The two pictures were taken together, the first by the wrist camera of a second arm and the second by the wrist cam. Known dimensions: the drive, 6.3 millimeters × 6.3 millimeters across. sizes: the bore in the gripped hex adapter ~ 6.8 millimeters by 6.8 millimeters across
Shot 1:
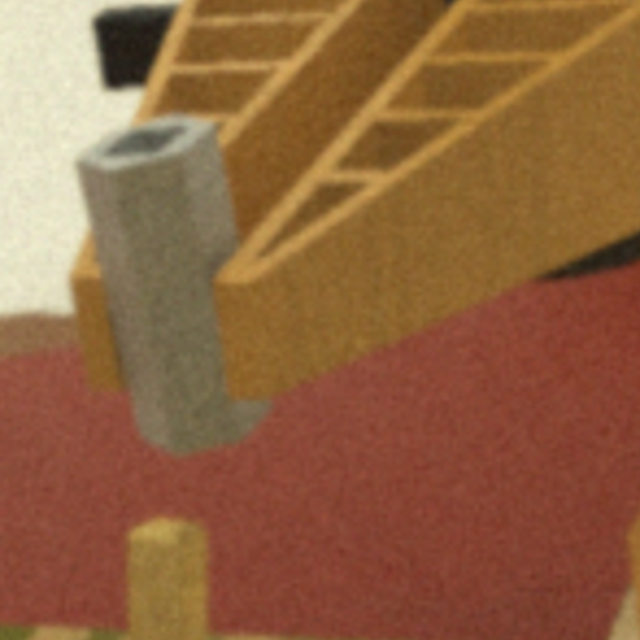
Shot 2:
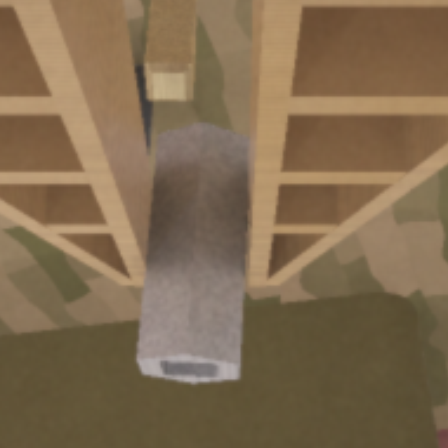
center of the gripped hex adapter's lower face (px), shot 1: (206, 425)
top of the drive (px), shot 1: (167, 524)
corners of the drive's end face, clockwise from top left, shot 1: (133, 527), (158, 517), (201, 522), (176, 532)
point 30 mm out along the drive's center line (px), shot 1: (166, 231)
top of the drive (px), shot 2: (168, 86)
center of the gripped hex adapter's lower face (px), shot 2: (205, 147)
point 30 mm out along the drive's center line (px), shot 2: (157, 254)
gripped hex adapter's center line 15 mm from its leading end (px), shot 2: (197, 255)
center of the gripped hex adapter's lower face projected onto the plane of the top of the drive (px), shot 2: (207, 92)
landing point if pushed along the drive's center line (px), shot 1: (206, 531)
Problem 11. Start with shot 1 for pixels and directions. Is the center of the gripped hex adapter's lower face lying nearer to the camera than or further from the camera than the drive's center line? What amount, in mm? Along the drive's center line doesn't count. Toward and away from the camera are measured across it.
3 mm nearer
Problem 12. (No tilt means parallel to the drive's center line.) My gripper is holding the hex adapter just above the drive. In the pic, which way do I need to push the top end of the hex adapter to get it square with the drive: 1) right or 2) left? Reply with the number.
1
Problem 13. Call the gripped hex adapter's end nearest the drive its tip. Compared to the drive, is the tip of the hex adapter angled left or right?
Right.
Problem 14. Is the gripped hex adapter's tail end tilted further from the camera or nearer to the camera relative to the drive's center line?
nearer
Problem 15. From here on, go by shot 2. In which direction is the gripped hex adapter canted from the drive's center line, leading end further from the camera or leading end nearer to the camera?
nearer
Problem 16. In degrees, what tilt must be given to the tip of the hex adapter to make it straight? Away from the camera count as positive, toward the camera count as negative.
+19°
